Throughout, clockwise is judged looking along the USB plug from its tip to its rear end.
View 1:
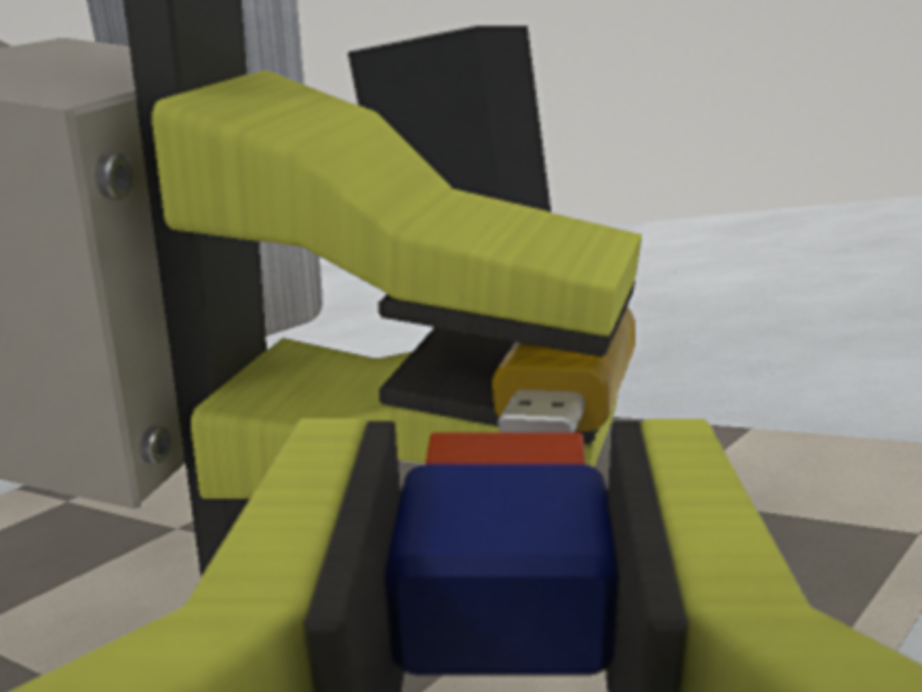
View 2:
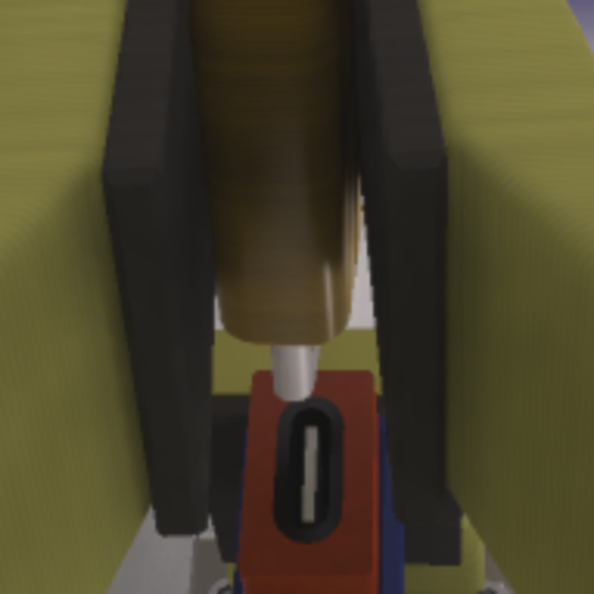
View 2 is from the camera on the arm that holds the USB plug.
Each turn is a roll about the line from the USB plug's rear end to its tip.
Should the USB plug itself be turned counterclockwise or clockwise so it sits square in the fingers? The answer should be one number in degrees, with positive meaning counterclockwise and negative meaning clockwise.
-9
